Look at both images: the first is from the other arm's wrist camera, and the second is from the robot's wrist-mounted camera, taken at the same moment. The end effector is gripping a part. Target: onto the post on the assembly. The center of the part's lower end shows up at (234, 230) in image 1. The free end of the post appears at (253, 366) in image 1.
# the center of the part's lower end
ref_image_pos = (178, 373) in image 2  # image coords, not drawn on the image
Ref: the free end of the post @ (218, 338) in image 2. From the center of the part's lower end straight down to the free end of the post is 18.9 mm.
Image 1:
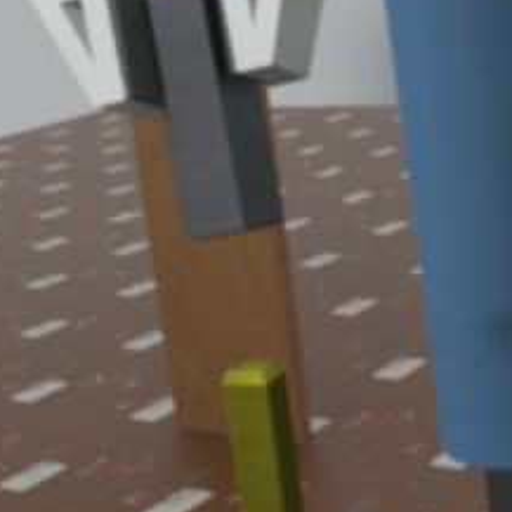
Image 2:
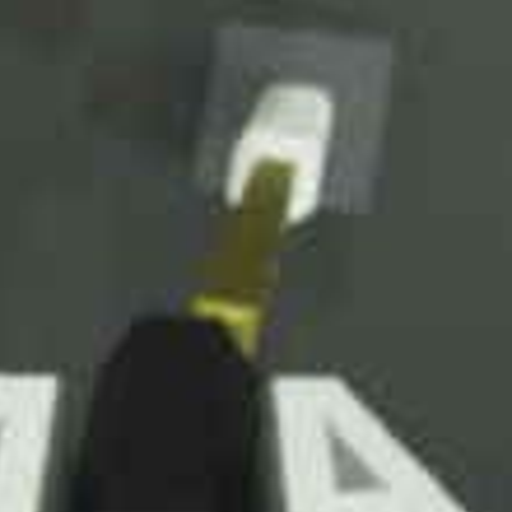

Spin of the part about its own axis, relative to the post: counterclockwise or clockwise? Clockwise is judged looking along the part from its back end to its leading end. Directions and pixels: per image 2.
counterclockwise
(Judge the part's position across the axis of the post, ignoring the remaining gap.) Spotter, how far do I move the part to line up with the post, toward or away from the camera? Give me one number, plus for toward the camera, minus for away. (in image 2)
-3 mm
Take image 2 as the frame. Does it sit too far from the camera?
No.
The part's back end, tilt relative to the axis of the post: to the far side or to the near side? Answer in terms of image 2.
far side
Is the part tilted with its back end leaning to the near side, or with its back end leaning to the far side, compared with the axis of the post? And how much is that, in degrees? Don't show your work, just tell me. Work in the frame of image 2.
5 deg to the far side
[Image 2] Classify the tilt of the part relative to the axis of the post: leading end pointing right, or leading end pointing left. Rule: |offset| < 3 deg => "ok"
left
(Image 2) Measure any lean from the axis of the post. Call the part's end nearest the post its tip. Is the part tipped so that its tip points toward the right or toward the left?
Its tip points toward the left.
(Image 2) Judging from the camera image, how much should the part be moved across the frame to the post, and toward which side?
2 mm toward the right
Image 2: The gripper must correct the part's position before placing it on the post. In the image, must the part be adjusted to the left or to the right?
To the right
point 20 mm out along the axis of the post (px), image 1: (232, 216)
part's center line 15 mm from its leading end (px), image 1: (212, 110)
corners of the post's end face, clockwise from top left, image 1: (226, 373), (243, 359), (279, 360), (263, 374)
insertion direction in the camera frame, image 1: [0.12, 0.97, 0.23]
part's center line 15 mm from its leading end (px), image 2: (168, 466)
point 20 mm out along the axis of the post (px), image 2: (190, 415)
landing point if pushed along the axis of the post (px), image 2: (206, 304)
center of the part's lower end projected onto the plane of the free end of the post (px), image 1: (254, 375)
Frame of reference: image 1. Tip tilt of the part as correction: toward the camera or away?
As correction, the tip should be tilted 9° away from the camera.
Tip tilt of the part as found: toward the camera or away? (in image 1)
As found, the tip is tilted 9° toward the camera.
